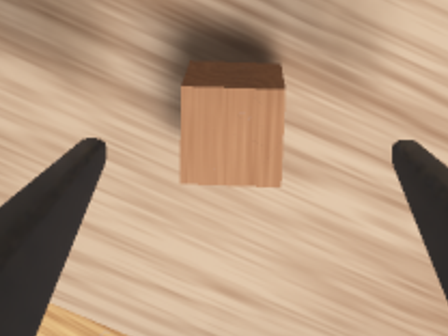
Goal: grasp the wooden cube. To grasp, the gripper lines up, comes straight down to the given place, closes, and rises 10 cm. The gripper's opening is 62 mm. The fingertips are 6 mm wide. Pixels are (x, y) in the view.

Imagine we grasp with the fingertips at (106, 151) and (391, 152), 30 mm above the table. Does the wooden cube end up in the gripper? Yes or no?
No
